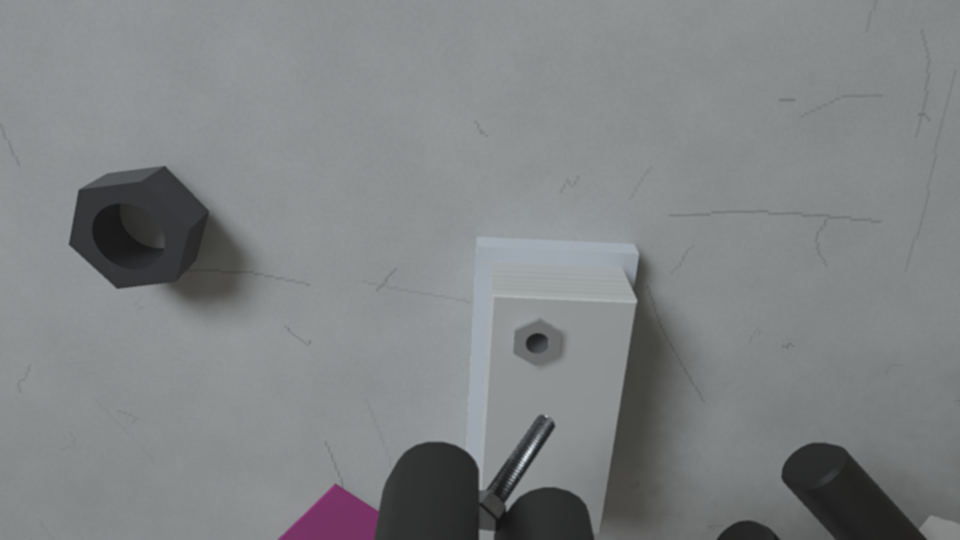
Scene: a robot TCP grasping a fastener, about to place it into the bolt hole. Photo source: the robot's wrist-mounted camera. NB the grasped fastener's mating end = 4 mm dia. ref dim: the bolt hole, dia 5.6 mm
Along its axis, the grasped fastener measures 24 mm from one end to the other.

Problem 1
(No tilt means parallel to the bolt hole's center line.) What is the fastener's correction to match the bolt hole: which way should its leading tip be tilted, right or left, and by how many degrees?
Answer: Left, 32 degrees

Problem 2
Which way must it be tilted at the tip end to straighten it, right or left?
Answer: left

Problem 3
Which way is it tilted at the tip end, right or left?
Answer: right

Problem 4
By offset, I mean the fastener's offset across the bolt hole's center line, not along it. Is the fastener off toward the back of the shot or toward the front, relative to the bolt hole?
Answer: Toward the front

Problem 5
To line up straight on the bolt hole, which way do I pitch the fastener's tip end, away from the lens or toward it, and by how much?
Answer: Away from the lens, 5°
